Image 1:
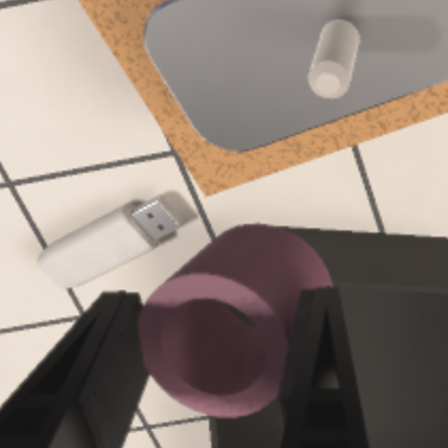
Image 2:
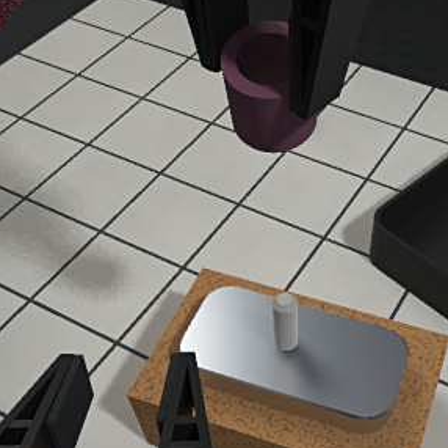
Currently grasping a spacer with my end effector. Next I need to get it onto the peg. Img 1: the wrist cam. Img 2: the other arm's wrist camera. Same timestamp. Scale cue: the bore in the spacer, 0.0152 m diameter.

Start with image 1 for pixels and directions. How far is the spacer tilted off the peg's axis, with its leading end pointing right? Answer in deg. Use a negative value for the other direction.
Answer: 13
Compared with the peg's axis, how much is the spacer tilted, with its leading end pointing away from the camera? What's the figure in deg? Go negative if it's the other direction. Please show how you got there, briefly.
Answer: Leading end at [266, 288]
20 mm back along its center line: [215, 345]
If it were straight, that would be at [242, 373]
The difference has a component of 17.3 px closer to the camera
At about 5.25 px/mm, that's 17.3 / 5.25 = 3.3 mm
Its rear end leans asin(3.3 / 20) = 9° that way, so its leading end points farther from the camera
Final answer: 9
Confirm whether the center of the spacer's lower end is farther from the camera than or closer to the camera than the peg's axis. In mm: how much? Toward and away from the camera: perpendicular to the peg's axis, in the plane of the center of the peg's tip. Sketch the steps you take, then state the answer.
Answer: Image 1: leading end at [266, 288], peg at [328, 83]
Image 2: leading end at [274, 117], peg at [284, 299]
Let g be the gap along the axis, d the offset away from image 1's camera, and s the offset to the right in image 1
s ≈ -1.1 mm
In image 1 it looks 33.8 mm out along the axis: 0.45 g + 0.89 d = 33.8
In image 2 it looks -0.7 mm across the axis (right is positive): 0.88 d - 0.47 s = -0.7
Solving: g = 77.8 mm, d = -1.4 mm
Final answer: closer, 1.4 mm
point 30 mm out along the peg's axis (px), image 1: [310, 150]
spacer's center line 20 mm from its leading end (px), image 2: [269, 60]
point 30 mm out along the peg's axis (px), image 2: [282, 241]
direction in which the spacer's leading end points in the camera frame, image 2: [0.01, 0.33, 0.94]
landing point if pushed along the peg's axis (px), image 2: [282, 303]
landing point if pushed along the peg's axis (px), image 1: [324, 76]
